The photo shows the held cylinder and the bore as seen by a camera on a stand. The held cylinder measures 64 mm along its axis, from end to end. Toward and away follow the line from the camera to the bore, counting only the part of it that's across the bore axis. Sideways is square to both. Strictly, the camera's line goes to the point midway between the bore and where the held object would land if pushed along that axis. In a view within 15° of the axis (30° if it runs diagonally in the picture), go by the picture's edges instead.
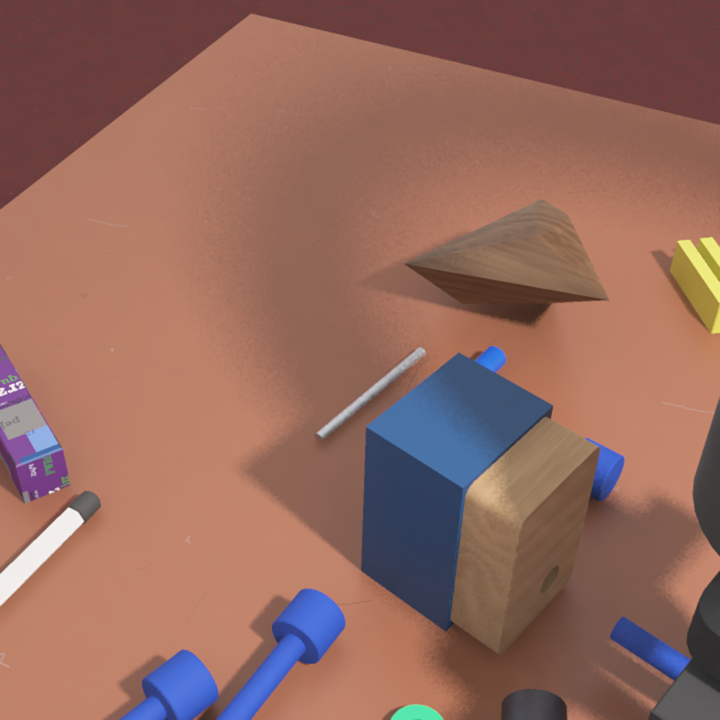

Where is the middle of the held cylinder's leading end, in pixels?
(616,627)
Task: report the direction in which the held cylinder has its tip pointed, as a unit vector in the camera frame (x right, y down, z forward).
[-0.75, -0.45, 0.49]
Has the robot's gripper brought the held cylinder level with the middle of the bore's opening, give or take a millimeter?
no
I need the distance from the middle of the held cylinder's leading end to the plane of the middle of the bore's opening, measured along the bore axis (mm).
29
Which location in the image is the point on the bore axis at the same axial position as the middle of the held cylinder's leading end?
(620,625)
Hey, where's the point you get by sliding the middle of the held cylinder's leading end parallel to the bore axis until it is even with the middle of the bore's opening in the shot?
(545,580)
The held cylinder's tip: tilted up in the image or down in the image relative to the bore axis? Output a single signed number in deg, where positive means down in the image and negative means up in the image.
0
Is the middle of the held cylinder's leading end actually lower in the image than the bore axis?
yes
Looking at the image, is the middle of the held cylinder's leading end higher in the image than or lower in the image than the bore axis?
lower
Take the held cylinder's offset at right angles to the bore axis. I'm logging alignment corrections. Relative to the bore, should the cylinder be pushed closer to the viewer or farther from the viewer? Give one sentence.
It should be pushed farther from the viewer.
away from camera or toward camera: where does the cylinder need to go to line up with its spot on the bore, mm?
away from camera, 3 mm
